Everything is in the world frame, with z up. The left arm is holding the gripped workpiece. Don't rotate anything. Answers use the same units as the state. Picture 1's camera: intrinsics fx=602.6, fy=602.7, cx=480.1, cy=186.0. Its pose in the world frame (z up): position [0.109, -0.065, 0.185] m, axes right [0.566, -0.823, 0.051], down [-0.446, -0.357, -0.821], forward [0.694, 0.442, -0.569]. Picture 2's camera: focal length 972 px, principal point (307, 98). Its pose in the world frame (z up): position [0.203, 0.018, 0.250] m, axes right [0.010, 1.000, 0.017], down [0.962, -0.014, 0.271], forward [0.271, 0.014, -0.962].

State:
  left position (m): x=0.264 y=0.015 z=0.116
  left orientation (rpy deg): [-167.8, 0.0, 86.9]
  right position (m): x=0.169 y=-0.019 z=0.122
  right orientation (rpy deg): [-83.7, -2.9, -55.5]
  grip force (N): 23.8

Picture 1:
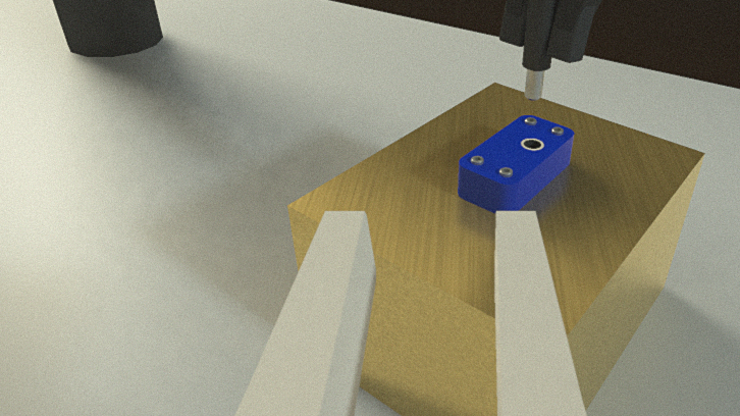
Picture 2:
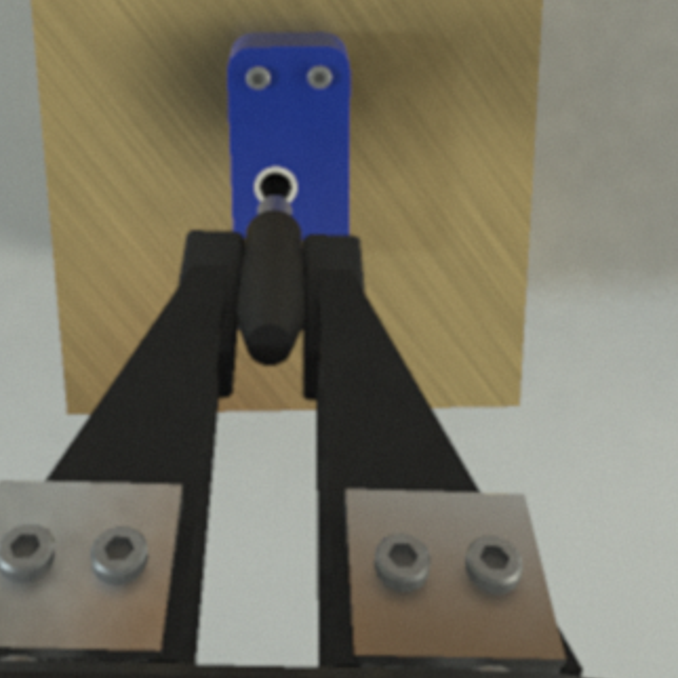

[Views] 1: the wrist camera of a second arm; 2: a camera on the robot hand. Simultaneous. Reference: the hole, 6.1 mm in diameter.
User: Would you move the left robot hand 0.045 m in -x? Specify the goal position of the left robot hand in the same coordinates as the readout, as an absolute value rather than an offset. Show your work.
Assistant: Now at x=0.264 y=0.015 z=0.116
Move by x=-0.045 y=0.000 z=0.000
x: 0.264 - 0.045 = 0.219
y: 0.015 + 0.000 = 0.015
z: 0.116 + 0.000 = 0.116
=> x=0.219 y=0.015 z=0.116
